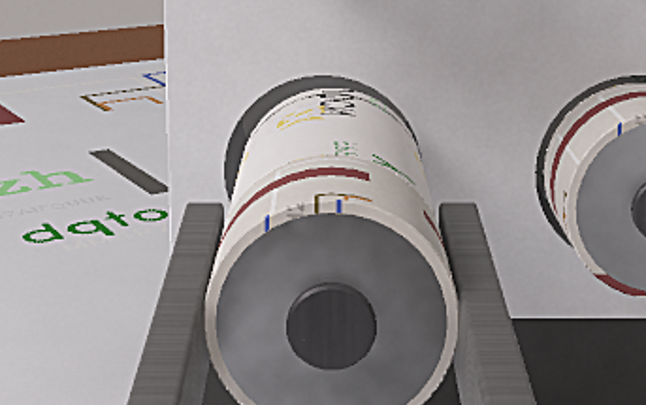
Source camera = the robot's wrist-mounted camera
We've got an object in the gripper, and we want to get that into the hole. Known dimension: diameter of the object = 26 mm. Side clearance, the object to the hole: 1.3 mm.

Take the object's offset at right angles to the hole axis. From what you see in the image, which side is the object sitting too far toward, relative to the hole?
The right

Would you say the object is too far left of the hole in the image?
No

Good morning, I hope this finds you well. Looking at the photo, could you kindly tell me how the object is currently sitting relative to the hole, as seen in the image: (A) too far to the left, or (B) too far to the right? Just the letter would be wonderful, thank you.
B
